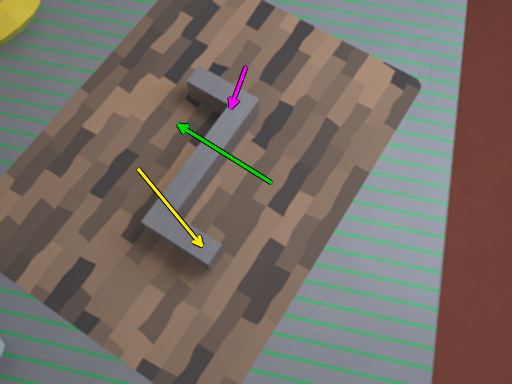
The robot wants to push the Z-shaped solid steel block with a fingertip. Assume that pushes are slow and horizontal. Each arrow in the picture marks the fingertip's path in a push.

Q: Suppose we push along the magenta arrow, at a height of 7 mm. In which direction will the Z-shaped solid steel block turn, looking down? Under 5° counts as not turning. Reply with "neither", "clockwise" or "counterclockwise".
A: neither
